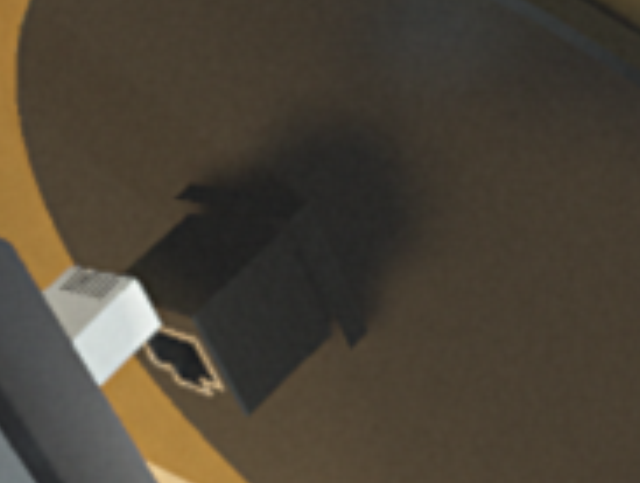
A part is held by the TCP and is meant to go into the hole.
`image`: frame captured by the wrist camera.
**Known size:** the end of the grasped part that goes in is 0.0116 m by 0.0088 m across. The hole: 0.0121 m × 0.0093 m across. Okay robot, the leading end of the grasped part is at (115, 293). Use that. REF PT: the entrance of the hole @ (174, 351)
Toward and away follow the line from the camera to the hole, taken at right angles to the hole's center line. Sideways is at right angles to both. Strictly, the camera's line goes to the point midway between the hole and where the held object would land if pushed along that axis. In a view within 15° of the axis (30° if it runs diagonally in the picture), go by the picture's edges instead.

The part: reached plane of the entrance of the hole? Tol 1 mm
No
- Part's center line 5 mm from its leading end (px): (86, 321)
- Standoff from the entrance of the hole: 5 mm
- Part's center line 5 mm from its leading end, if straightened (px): (84, 321)
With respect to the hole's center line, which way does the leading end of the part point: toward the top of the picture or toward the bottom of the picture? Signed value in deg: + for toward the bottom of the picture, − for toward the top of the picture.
-2
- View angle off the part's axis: 65°
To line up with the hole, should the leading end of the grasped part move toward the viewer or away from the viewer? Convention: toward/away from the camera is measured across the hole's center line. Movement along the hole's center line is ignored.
Away
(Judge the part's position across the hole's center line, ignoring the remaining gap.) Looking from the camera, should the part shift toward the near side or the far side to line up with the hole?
Far side
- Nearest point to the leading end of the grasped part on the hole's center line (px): (146, 378)
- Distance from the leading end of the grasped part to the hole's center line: 16 mm
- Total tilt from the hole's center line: 4°
